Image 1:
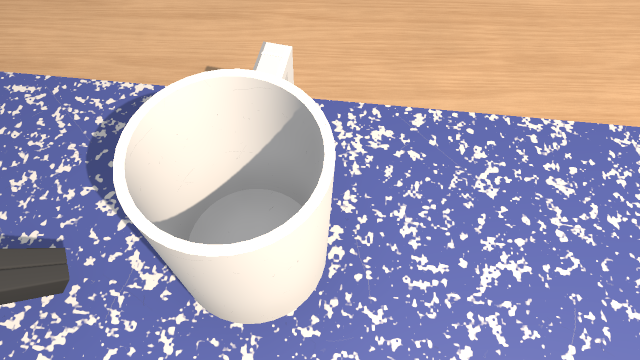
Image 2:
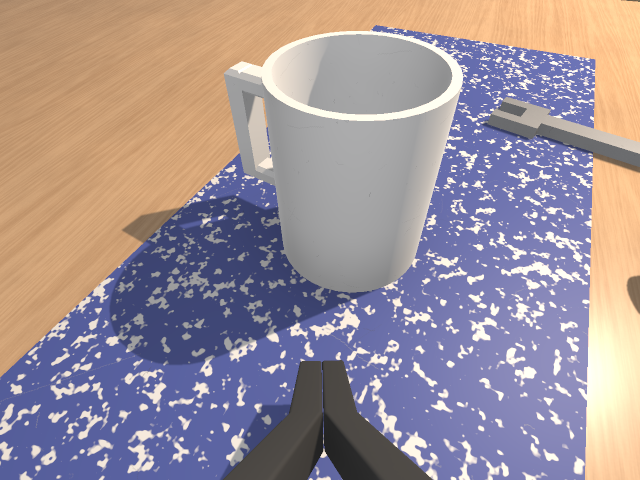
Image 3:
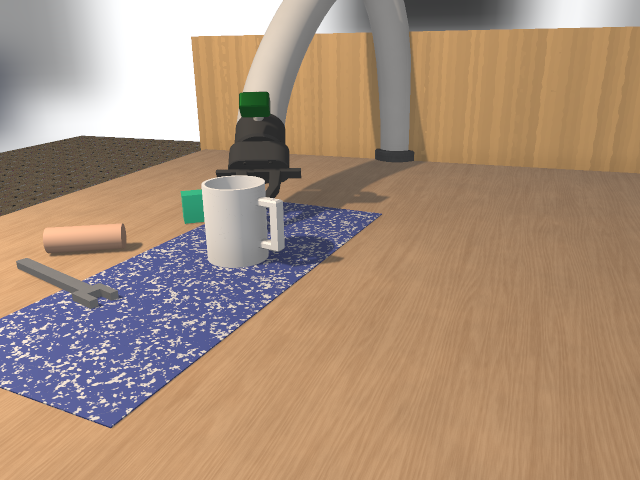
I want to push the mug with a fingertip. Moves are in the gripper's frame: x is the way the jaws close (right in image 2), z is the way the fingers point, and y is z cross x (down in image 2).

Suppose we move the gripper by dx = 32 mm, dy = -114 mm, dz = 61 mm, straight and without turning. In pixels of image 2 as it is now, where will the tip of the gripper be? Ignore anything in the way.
[387, 64]

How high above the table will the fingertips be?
72 mm

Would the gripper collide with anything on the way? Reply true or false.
true

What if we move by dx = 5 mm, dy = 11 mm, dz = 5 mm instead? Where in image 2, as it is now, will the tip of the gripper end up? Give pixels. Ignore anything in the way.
[336, 397]

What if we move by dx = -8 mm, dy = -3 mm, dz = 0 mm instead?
[299, 370]
